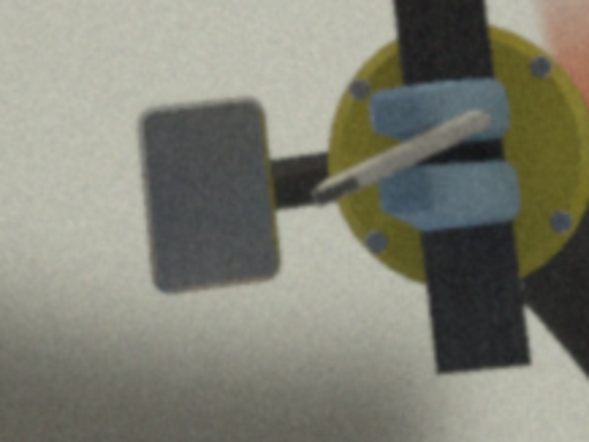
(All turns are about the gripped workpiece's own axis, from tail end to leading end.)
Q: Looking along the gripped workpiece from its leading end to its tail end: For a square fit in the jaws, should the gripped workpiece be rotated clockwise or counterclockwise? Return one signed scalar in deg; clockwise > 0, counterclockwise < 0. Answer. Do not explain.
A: 19
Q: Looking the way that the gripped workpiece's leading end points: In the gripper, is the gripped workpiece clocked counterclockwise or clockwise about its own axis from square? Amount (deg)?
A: 19° clockwise
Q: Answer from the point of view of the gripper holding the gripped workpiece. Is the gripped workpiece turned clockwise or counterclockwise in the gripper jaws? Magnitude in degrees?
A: 19° clockwise
